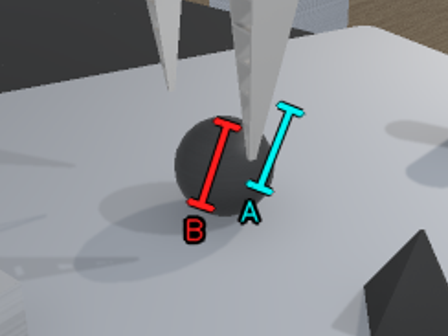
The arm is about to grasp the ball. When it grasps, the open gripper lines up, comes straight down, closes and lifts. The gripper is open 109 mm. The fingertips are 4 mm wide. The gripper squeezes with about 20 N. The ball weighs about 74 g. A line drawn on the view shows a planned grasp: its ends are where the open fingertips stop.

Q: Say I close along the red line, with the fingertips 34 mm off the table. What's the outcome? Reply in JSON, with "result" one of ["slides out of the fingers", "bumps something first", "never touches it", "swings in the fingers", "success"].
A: {"result": "success"}
